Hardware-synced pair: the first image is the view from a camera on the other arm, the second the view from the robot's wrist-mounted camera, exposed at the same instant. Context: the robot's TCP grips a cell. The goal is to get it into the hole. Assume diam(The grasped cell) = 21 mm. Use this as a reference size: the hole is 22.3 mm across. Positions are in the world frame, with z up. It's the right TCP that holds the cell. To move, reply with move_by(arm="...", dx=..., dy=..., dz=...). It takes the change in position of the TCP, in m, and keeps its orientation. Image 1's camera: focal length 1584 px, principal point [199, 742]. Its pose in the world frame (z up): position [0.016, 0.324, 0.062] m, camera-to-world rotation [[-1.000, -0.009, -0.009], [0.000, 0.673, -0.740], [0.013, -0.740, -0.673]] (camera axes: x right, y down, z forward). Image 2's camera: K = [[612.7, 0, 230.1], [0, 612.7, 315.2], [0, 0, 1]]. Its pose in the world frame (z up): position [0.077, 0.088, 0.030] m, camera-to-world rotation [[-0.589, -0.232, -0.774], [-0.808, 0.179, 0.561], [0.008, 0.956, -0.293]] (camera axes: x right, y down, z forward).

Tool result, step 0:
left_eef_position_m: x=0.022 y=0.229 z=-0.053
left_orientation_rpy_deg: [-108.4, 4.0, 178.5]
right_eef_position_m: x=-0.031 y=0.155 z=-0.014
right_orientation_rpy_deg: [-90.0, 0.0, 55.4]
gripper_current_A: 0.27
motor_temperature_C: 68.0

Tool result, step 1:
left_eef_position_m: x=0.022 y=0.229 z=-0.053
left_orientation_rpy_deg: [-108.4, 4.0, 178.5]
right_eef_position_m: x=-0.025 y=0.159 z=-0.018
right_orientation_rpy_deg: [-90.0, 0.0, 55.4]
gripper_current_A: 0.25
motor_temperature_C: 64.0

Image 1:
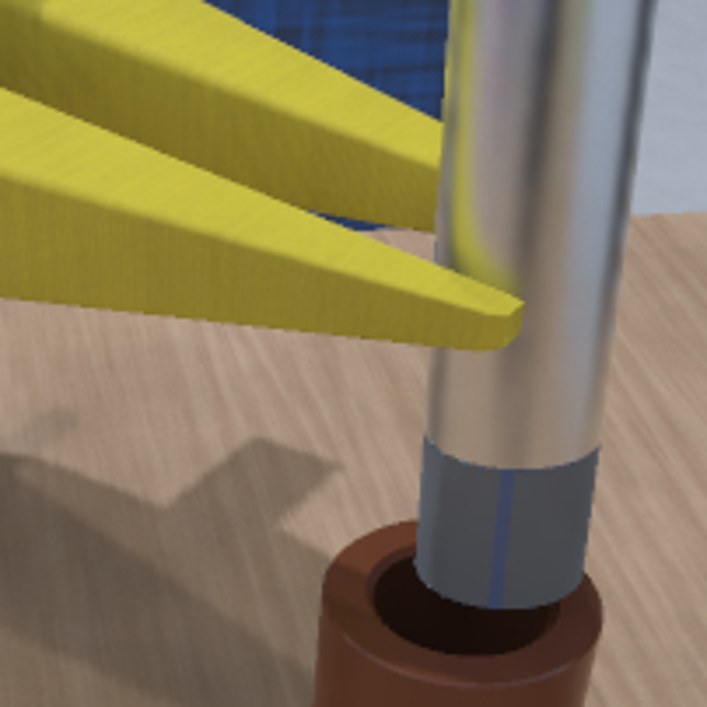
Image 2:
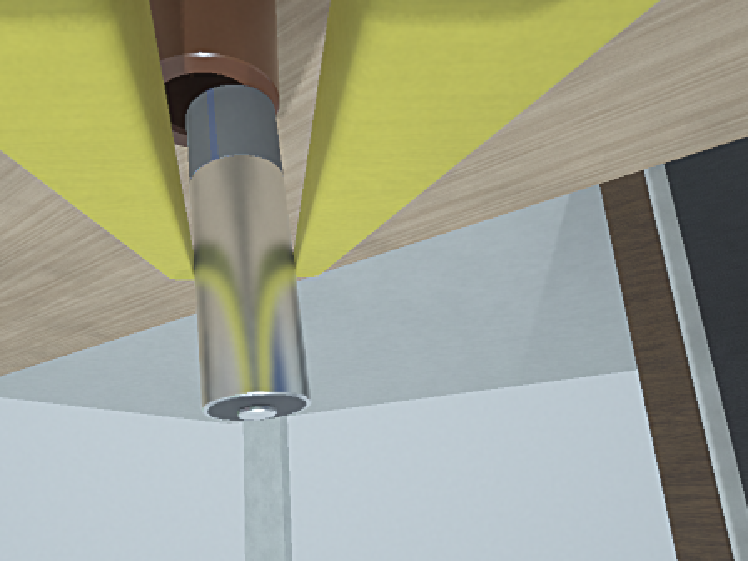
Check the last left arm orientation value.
[-108.4, 4.0, 178.5]
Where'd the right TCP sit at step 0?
x=-0.031 y=0.155 z=-0.014
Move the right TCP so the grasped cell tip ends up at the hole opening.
move_by(arm="right", dx=0.005, dy=0.004, dz=-0.001)
